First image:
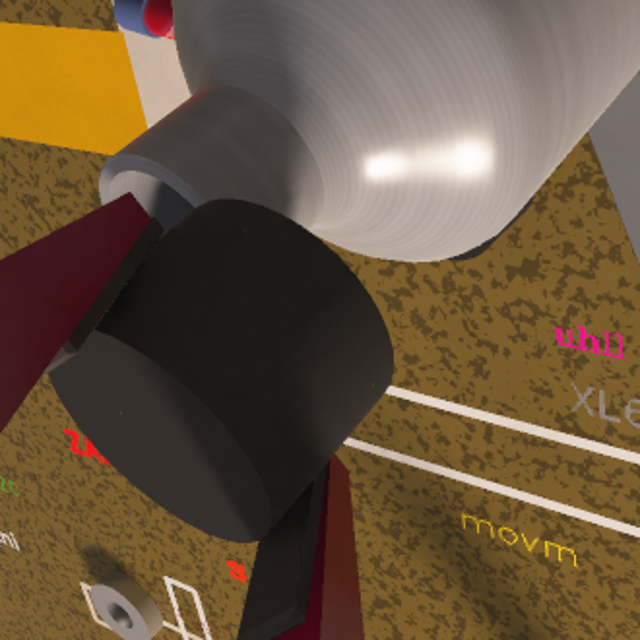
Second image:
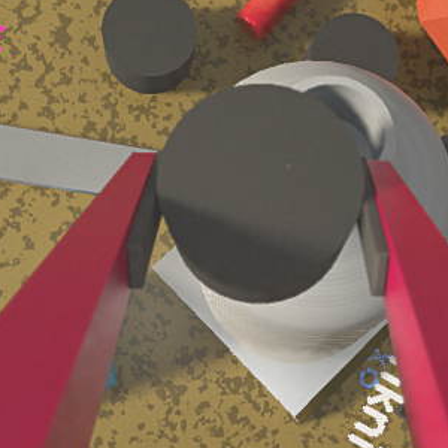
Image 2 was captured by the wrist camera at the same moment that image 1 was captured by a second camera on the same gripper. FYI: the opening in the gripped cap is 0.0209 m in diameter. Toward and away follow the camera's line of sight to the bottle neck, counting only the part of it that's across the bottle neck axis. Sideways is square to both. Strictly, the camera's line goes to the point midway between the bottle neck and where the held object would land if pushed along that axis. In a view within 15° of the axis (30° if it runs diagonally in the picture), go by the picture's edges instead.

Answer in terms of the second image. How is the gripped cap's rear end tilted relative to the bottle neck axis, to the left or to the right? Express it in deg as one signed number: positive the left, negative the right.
0

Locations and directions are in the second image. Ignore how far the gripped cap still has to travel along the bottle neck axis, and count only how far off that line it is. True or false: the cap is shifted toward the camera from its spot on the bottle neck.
True
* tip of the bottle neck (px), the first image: [167, 235]
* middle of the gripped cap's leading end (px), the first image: [286, 306]
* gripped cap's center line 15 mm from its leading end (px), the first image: [184, 410]
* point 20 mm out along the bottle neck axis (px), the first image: [23, 357]
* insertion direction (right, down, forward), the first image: [0.53, -0.61, 0.58]
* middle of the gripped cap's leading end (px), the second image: [259, 216]
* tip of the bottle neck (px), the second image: [332, 133]
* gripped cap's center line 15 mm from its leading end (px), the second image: [260, 188]
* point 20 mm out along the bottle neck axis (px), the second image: [347, 81]
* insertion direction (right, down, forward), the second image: [-0.04, 0.23, 0.97]
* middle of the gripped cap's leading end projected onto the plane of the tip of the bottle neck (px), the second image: [259, 220]
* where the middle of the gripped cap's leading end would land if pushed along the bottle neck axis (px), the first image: [299, 293]
